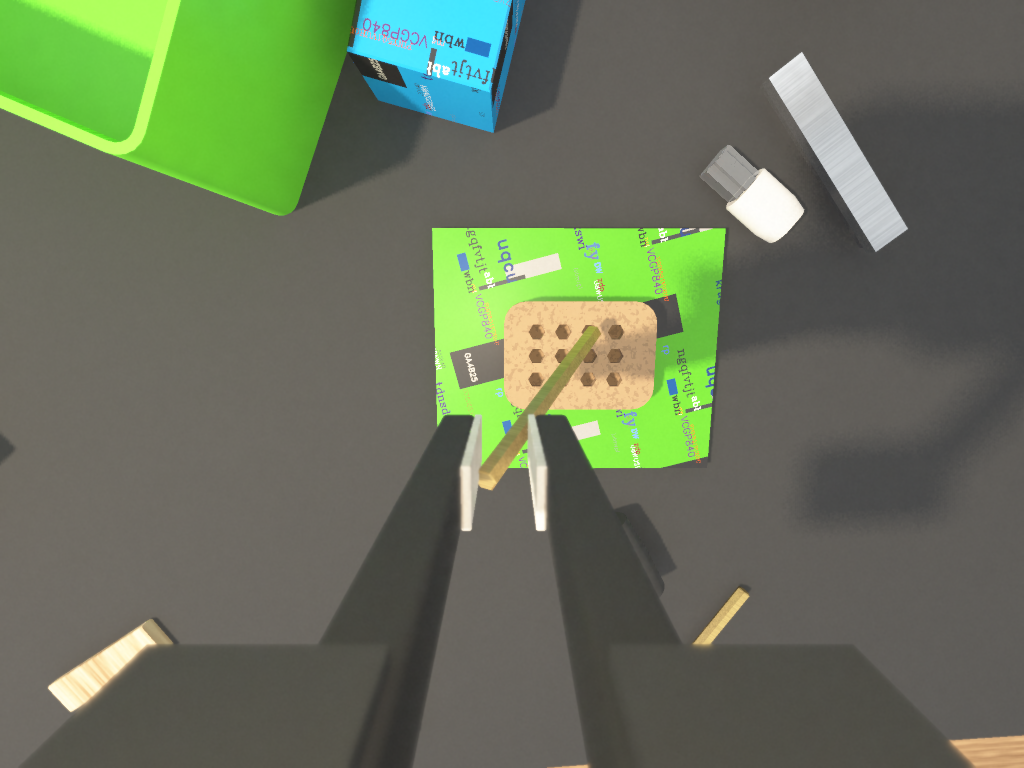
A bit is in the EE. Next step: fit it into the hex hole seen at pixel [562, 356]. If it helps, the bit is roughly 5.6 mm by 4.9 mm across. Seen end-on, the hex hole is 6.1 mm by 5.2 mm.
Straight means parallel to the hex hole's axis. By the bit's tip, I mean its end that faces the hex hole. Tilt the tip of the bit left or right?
Left
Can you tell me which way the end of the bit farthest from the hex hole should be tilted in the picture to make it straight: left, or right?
Right
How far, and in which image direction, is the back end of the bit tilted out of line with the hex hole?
26° to the left
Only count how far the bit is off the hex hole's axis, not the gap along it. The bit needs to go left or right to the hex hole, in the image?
Left
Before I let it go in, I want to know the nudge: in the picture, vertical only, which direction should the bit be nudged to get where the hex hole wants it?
Down
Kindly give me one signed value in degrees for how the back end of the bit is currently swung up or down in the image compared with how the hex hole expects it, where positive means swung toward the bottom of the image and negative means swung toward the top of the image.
+20°
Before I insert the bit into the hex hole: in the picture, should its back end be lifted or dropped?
Lifted
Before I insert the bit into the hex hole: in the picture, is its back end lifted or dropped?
Dropped
